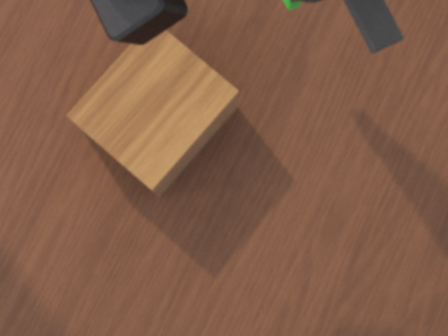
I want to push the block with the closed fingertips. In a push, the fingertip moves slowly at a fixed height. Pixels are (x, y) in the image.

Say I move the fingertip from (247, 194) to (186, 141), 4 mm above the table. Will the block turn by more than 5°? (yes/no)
no
